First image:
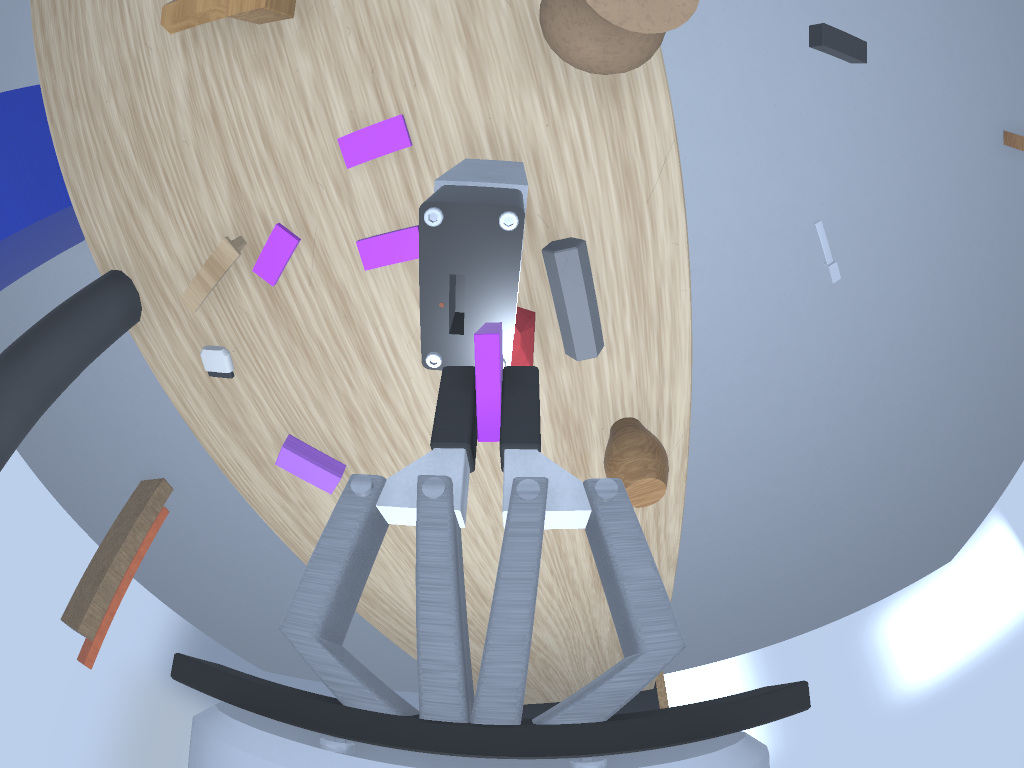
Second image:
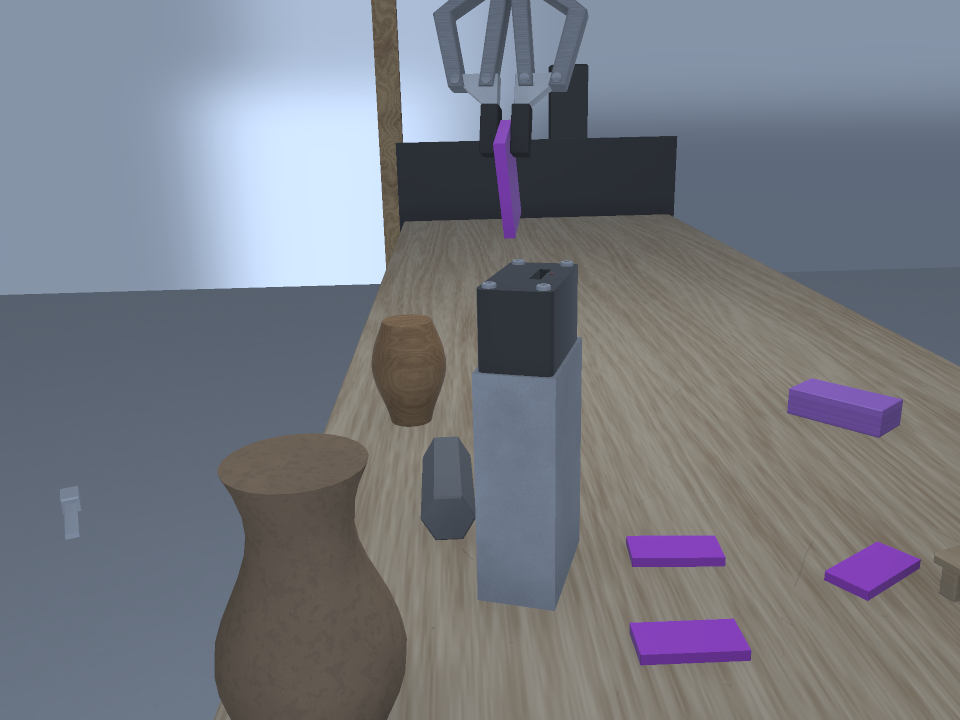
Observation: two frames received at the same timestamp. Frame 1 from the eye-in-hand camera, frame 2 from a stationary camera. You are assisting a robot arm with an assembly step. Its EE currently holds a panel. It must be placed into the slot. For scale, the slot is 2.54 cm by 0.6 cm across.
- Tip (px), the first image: (494, 358)
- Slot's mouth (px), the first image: (456, 305)
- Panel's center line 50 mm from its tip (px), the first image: (488, 388)
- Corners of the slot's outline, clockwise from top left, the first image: (449, 274), (465, 275), (463, 335), (448, 334)
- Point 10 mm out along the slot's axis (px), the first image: (453, 316)
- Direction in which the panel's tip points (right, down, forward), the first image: [-0.01, -0.19, 0.98]
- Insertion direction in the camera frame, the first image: [0.01, -0.57, 0.82]
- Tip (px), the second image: (512, 225)
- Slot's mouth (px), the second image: (540, 274)
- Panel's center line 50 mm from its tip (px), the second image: (502, 134)
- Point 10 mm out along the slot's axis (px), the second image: (540, 254)
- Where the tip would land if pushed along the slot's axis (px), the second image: (513, 269)
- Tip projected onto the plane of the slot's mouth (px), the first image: (497, 327)
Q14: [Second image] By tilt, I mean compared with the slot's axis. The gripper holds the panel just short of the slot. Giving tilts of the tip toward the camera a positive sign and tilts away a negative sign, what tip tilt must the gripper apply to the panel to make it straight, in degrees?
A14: +23°
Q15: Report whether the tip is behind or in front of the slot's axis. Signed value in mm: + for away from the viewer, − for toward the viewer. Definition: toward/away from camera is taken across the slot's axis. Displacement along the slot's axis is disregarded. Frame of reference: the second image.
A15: 12
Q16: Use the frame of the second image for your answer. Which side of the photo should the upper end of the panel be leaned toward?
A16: The right.
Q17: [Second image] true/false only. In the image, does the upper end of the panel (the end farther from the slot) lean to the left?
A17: true
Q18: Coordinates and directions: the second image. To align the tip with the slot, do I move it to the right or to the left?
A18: Right
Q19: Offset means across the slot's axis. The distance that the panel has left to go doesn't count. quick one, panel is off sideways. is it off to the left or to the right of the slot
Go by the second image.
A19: to the left
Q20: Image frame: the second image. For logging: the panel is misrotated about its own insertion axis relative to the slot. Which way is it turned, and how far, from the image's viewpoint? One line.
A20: counterclockwise 6 degrees
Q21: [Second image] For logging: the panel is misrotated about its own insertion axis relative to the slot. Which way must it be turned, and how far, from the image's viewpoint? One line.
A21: clockwise 6 degrees
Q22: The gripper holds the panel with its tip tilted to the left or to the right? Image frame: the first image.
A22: The tip is tilted to the right.
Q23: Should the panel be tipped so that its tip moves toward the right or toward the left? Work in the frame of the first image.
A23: Its tip should move toward the left.
